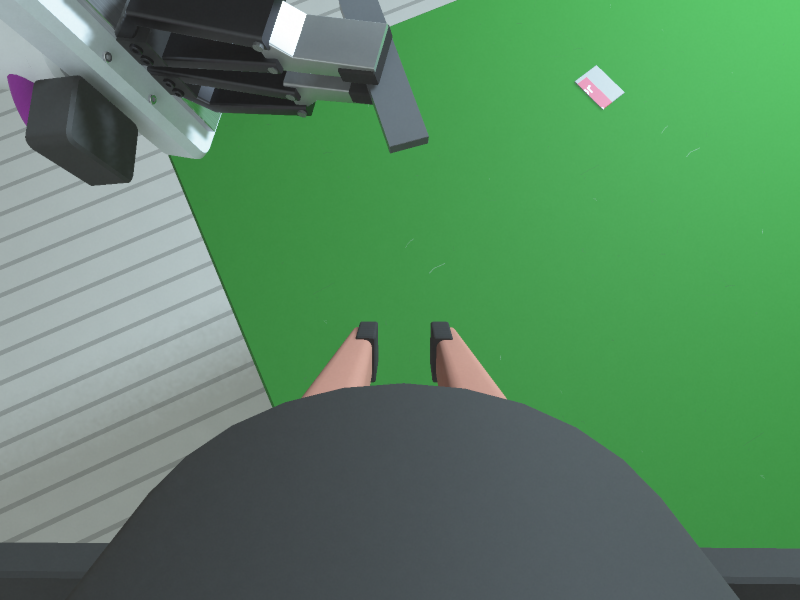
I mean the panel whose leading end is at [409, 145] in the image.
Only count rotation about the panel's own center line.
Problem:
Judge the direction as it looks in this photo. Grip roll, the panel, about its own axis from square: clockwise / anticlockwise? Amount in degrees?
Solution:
12 deg clockwise

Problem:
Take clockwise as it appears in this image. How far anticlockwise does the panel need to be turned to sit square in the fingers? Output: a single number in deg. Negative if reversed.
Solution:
12
